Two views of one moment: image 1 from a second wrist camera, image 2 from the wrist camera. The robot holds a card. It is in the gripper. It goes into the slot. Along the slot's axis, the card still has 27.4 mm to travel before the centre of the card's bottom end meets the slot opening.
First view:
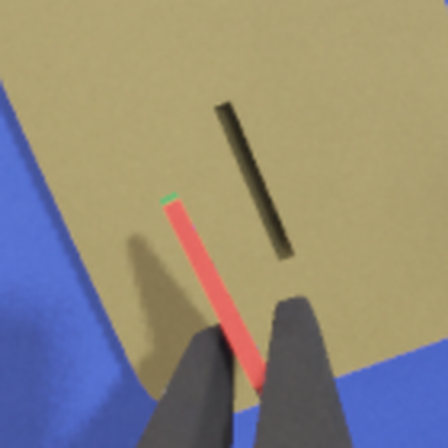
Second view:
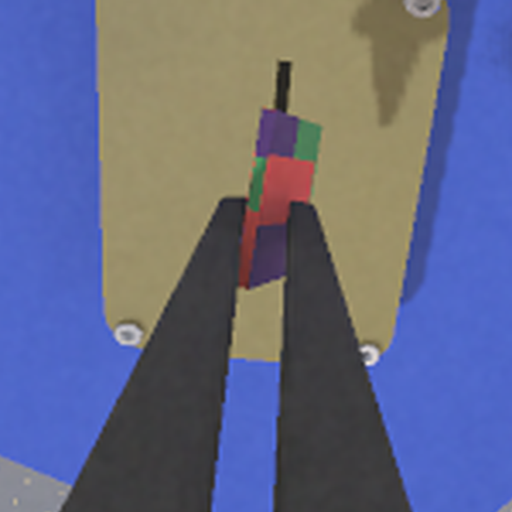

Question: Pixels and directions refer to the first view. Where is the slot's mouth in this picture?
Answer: (255, 182)
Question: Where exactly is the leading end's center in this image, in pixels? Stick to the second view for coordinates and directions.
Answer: (305, 197)
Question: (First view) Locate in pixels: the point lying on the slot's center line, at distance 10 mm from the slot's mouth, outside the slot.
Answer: (249, 200)
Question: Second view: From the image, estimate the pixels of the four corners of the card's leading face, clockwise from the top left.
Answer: (310, 124), (322, 126), (299, 271), (287, 269)
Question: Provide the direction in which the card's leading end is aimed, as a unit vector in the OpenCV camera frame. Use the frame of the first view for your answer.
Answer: [-0.36, -0.63, 0.69]
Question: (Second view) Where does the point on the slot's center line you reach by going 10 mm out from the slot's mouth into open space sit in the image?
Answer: (277, 146)
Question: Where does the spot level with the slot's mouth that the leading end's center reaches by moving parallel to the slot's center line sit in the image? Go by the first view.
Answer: (224, 202)
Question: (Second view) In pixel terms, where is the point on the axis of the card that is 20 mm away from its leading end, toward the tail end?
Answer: (276, 198)
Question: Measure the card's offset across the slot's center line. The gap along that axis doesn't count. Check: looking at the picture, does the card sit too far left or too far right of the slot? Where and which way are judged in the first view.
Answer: Too far left
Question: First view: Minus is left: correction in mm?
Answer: 3.2 mm
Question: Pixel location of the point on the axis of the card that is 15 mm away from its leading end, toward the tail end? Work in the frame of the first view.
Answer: (242, 340)
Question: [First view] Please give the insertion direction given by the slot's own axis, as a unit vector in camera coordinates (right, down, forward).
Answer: [0.07, -0.31, 0.95]
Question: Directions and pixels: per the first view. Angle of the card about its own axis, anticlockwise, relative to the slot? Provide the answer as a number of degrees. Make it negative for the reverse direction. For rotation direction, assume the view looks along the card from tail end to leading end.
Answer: 0
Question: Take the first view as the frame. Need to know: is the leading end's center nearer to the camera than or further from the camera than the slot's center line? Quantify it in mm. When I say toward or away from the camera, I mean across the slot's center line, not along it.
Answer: 4.3 mm further
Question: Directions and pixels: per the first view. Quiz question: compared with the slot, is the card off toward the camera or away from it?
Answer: Away from it
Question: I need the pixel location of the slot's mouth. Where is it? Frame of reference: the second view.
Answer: (279, 120)
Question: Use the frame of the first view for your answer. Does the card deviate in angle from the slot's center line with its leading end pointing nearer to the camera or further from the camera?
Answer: Nearer
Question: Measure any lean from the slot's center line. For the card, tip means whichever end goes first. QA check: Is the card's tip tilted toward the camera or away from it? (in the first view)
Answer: The tip is tilted 15° toward the camera.
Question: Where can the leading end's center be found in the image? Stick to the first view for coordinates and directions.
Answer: (201, 259)
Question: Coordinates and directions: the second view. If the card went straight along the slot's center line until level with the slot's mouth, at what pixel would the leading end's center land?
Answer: (308, 117)
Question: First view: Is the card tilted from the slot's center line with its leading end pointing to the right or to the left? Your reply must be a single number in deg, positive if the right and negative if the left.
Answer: -31
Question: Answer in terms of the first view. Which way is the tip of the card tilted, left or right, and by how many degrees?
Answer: Left, 31 degrees
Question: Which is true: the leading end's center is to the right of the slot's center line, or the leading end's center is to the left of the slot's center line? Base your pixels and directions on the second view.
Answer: Right
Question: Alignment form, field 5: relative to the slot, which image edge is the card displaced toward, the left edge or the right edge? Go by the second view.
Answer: Right edge
